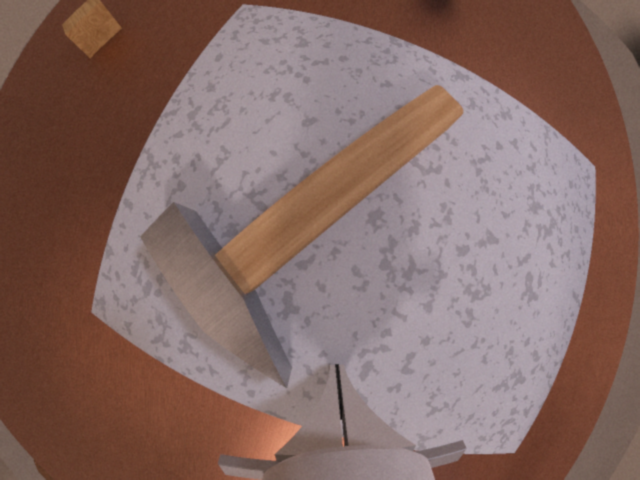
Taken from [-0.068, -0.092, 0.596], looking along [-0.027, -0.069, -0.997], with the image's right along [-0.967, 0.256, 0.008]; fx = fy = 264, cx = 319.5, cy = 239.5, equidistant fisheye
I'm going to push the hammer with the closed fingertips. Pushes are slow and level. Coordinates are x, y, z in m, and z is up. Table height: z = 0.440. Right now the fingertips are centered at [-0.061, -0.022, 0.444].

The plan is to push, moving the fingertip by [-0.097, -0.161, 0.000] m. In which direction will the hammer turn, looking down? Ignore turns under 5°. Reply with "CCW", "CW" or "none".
CCW
